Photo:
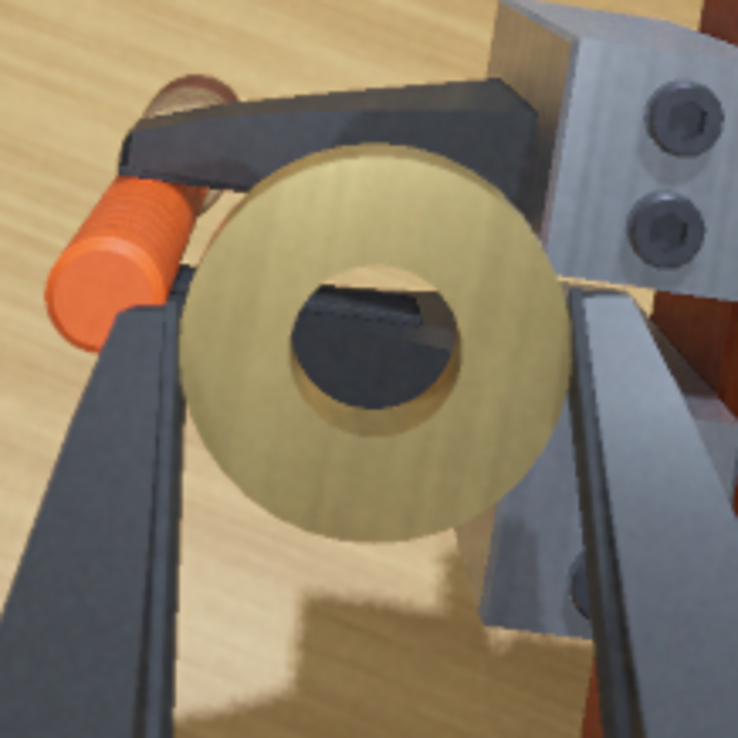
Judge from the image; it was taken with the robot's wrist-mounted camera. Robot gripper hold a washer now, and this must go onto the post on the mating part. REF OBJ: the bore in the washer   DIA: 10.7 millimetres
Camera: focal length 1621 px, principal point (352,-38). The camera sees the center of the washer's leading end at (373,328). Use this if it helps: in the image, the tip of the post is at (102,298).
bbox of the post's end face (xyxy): [53, 250, 151, 346]
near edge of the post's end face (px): (112,251)
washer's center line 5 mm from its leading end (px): (375,350)
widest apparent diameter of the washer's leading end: 373 px
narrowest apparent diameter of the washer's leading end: 365 px
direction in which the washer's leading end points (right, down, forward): [-0.01, -0.05, 1.00]
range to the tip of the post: 11.1 cm
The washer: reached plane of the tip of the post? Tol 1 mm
no
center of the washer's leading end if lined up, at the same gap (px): (97,309)
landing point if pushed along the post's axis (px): (372,317)
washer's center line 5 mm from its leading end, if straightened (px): (376,350)
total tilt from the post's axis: 0 deg
